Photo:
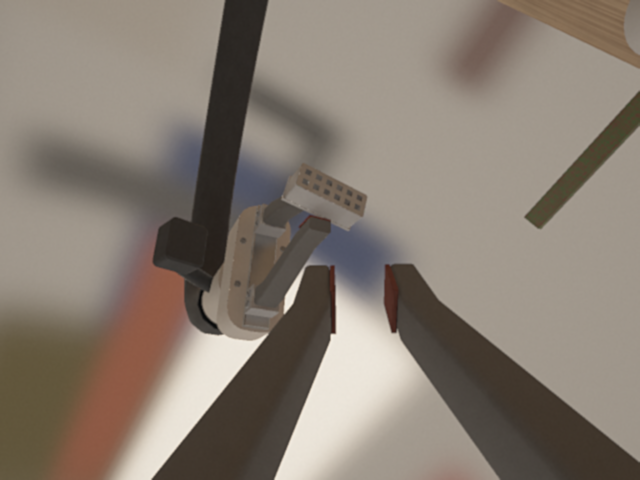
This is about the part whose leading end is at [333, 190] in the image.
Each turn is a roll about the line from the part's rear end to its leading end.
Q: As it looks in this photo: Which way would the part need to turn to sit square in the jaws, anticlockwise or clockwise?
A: anticlockwise
